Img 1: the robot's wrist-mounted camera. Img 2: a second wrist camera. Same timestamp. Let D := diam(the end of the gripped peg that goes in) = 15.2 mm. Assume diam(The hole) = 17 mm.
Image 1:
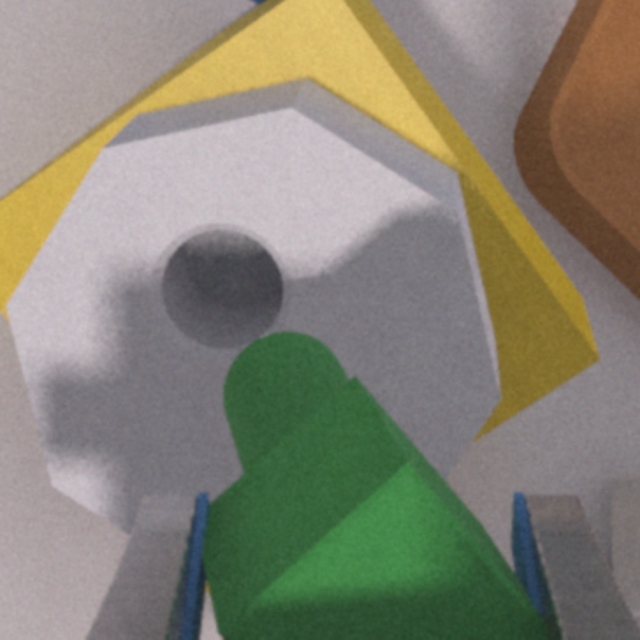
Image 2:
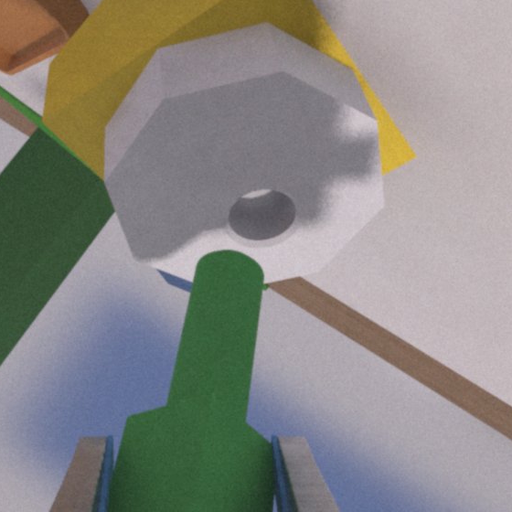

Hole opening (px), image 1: [221, 292]
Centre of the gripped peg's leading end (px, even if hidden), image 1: [282, 387]
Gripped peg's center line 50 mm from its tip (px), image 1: [360, 565]
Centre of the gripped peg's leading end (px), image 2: [230, 266]
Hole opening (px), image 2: [263, 219]
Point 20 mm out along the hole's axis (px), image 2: [276, 278]
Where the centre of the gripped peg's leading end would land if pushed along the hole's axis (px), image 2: [220, 206]
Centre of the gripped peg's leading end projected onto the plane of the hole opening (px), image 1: [298, 329]
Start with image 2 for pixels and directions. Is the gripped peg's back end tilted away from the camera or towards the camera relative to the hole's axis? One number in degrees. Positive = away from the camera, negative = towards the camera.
+1
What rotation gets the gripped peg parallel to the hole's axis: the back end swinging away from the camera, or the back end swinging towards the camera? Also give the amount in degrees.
Towards, 1°
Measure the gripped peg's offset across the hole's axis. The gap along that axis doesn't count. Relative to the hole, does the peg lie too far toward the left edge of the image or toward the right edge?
It lies too far toward the left edge.
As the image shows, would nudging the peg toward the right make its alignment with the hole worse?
No
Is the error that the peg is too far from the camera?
No
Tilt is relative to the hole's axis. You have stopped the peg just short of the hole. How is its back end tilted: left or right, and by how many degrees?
Left, 15°
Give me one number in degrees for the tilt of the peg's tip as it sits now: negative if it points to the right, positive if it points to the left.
-15°
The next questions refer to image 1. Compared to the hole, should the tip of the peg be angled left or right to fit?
Right.
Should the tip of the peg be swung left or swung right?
It should be swung right.
